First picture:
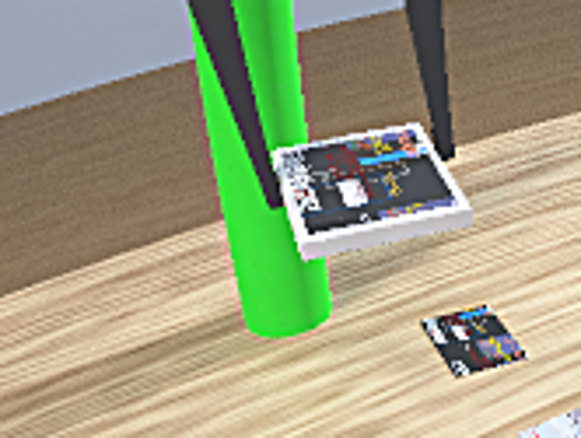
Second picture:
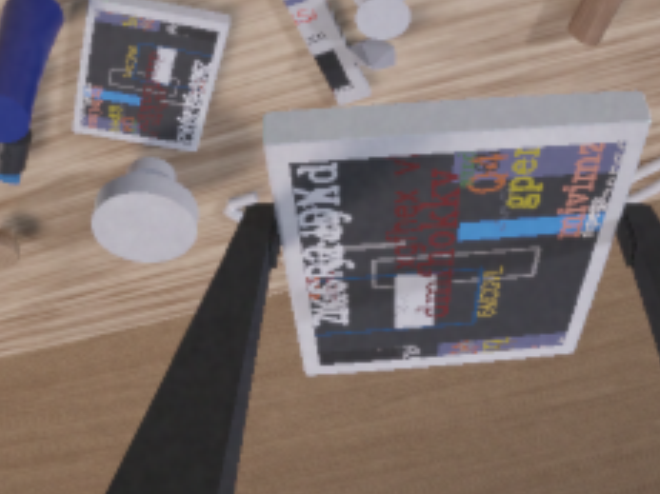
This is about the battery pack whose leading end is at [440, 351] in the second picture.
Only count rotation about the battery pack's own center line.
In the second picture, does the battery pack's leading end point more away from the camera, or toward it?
Away
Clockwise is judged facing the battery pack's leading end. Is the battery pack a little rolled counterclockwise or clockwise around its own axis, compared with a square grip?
Clockwise
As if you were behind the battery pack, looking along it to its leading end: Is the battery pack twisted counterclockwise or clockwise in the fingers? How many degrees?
5° counterclockwise
